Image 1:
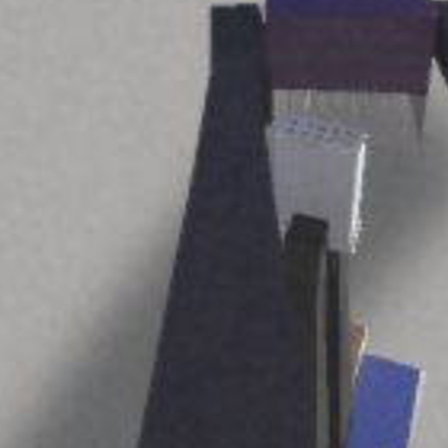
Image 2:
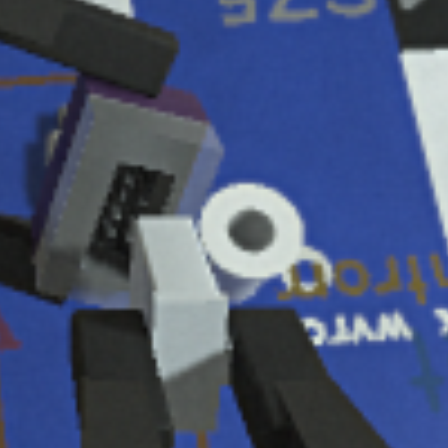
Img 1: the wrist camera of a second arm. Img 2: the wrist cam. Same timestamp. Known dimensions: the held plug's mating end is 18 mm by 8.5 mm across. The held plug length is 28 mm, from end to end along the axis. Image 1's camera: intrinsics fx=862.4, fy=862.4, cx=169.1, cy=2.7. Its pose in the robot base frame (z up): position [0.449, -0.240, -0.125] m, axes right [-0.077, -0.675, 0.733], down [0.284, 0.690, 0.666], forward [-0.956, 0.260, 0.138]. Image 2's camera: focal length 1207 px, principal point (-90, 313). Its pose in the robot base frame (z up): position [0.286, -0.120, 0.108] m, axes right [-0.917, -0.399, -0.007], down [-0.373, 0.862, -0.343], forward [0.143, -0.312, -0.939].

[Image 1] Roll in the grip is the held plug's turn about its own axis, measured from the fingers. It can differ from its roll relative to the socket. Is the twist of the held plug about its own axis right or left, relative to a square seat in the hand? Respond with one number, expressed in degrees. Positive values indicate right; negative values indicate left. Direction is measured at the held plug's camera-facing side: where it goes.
0.0
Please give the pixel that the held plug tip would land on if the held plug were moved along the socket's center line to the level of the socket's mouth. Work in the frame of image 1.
(322, 96)
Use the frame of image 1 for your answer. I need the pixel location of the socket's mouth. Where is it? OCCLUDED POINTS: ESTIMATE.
(337, 111)
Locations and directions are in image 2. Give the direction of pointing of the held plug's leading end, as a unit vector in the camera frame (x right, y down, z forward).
[0.06, -0.47, 0.88]
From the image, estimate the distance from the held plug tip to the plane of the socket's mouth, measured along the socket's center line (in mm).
9 mm
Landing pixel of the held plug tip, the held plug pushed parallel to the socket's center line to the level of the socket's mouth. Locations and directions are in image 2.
(151, 246)
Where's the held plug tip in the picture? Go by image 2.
(159, 272)
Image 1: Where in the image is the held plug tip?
(320, 132)
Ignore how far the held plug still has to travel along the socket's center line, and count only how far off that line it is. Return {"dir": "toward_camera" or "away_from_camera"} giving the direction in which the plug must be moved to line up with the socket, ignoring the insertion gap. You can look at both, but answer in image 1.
{"dir": "toward_camera"}
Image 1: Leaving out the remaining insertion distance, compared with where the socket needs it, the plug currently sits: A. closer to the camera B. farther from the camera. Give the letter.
B
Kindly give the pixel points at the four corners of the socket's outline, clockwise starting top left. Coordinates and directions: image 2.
(118, 161), (177, 176), (136, 283), (80, 269)
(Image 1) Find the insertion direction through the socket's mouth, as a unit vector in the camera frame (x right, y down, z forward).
[-0.04, -0.86, -0.51]
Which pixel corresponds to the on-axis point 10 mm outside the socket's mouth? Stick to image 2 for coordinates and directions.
(135, 251)
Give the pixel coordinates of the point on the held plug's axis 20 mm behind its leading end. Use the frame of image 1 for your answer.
(315, 202)
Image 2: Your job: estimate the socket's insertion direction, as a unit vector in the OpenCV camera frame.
[0.05, -0.47, 0.88]
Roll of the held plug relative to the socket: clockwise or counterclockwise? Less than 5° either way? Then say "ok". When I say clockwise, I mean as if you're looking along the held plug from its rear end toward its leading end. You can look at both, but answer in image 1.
Counterclockwise
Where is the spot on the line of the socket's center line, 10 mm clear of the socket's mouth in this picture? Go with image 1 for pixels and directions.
(334, 149)
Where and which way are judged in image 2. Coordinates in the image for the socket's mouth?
(127, 223)
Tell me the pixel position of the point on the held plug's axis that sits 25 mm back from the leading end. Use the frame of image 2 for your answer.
(183, 357)
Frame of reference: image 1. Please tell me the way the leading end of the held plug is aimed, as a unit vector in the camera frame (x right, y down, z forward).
[-0.04, -0.86, -0.51]
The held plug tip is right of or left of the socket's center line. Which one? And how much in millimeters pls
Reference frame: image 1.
Left, 3 mm
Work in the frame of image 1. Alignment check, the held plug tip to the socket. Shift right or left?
Right
